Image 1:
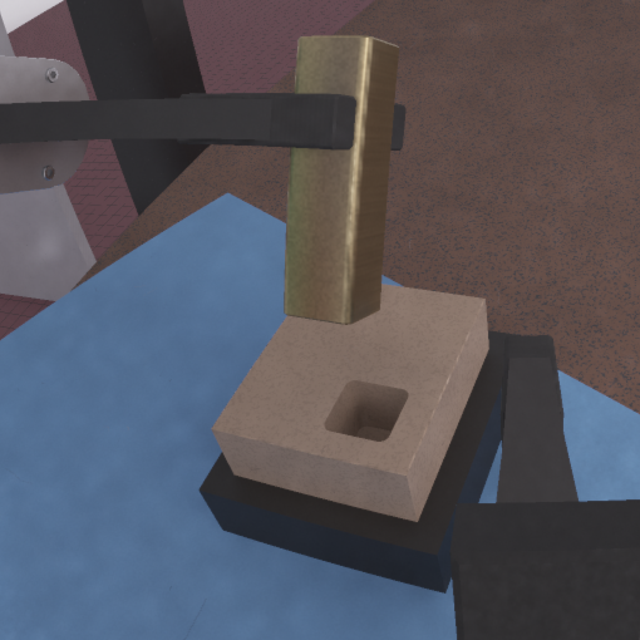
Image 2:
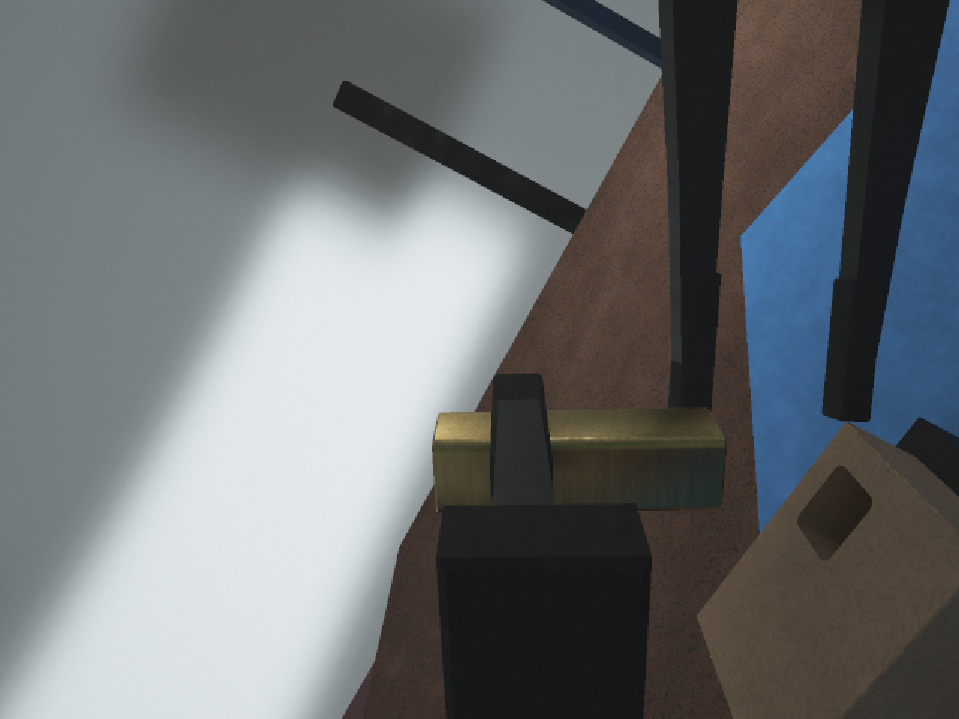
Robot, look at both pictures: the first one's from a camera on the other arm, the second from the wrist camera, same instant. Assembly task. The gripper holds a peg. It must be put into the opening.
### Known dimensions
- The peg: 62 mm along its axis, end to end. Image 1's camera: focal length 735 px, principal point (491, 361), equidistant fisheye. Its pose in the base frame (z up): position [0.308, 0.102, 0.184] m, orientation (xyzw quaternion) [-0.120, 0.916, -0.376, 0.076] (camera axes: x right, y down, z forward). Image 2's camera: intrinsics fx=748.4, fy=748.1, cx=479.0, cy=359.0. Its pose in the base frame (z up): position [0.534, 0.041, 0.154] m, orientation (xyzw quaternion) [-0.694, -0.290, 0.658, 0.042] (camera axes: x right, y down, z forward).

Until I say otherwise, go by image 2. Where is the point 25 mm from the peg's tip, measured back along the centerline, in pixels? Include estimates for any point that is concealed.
(601, 459)
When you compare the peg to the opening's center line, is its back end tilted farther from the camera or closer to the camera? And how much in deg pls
10° farther
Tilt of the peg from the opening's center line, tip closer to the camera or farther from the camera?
closer
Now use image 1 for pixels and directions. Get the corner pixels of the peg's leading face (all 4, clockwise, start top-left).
(282, 314), (318, 300), (380, 310), (349, 325)
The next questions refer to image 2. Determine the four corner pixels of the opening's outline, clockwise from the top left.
(840, 461), (875, 502), (824, 565), (794, 520)
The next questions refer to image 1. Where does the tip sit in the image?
(332, 312)
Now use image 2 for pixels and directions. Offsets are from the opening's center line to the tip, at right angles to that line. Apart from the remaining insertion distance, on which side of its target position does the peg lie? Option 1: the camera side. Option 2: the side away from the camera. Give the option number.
1
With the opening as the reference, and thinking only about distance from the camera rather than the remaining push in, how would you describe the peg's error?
Closer to the camera than the target
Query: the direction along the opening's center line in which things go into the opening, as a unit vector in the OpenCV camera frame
[0.89, 0.44, 0.13]
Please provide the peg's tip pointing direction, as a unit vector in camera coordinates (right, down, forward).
[1.00, -0.02, -0.04]
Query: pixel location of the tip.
(714, 457)
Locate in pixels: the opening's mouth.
(832, 512)
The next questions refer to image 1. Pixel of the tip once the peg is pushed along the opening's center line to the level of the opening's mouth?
(357, 407)
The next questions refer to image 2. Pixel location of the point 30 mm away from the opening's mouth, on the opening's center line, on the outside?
(723, 457)
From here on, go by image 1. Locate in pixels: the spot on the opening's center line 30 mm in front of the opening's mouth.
(344, 324)
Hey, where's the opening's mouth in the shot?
(366, 409)
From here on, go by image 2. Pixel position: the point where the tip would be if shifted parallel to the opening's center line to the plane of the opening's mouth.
(836, 518)
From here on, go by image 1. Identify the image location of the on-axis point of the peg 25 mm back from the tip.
(337, 204)
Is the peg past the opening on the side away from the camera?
Yes
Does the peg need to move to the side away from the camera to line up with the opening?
No
